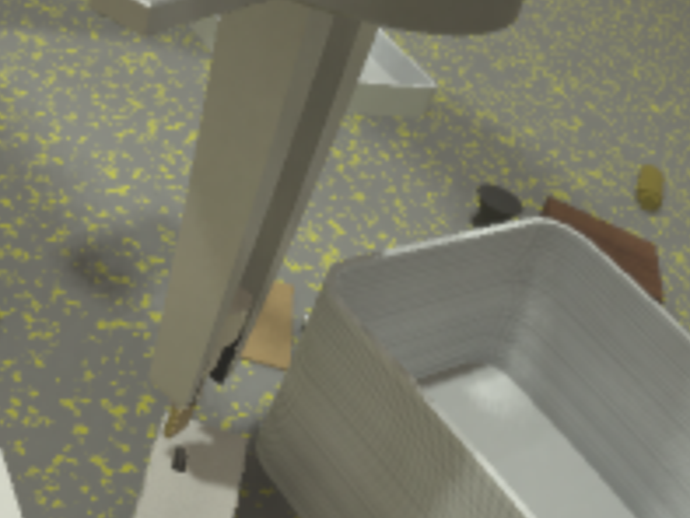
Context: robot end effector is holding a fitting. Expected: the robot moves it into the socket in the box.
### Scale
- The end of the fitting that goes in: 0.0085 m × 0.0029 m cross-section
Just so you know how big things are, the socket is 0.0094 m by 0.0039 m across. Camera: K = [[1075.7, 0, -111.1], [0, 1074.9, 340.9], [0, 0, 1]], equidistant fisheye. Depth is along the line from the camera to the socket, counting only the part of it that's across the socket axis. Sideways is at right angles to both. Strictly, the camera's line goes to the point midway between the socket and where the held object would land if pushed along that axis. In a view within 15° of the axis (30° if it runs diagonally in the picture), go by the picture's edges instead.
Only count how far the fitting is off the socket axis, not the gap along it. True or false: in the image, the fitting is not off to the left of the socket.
False

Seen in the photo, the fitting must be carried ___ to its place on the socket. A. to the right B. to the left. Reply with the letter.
A

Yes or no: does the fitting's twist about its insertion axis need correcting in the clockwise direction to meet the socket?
No

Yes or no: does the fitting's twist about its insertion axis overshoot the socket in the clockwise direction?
Yes

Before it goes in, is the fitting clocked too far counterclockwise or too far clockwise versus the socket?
clockwise
